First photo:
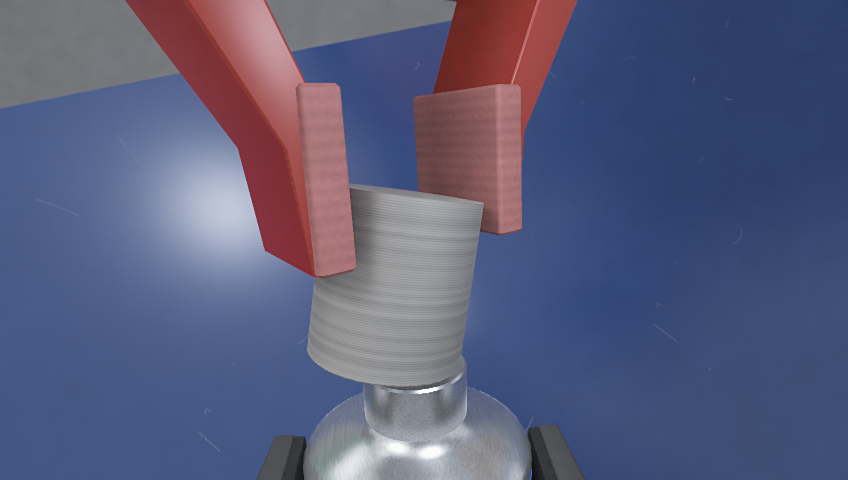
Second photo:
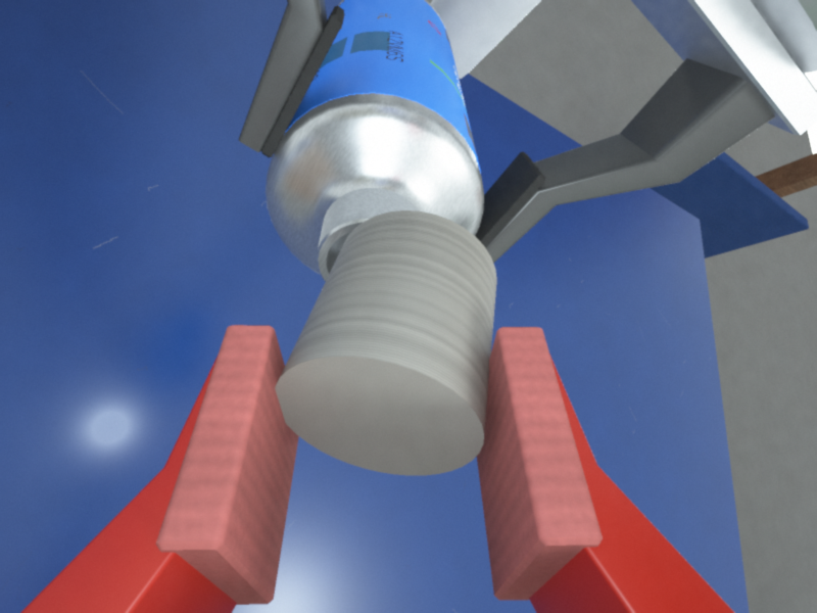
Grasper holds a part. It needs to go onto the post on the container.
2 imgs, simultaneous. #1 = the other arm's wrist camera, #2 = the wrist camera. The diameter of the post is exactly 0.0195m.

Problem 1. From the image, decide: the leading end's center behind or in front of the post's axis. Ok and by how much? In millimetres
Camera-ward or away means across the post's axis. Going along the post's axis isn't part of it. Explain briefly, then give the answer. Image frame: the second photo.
The second photo: leading end at (416, 277), post at (371, 266)
The first photo: leading end at (384, 353), post at (414, 363)
Let g be the gap along the axis, d the offset away from the second photo's camera, and s the offset to the right in the second photo
s ≈ 7.6 mm
In the second photo it looks 1.3 mm out along the axis: 0.65 g + 0.75 d - 0.05 s = 1.3
In the first photo it looks 1.9 mm out along the axis: 0.88 g + 0.4 d - 0.26 s = 1.9
Solving: g = 5.6 mm, d = -2.6 mm
Answer: 2.6 mm in front
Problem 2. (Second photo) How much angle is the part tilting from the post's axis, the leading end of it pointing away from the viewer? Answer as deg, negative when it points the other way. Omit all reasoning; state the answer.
0
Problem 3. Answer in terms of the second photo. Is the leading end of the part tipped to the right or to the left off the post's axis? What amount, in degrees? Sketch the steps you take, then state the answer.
Leading end at (416, 277)
20 mm back along its center line: (390, 375)
If it were straight, that would be at (419, 378)
The difference has a component of 29.9 px to the left
At about 7.51 px/mm, that's 29.9 / 7.51 = 4.0 mm
Its rear end leans asin(4.0 / 20) = 12° that way, so its leading end points to the right
Answer: 12° right
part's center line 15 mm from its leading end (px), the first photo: (395, 267)
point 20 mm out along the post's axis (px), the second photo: (365, 356)
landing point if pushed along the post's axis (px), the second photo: (415, 255)
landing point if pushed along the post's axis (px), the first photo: (386, 382)
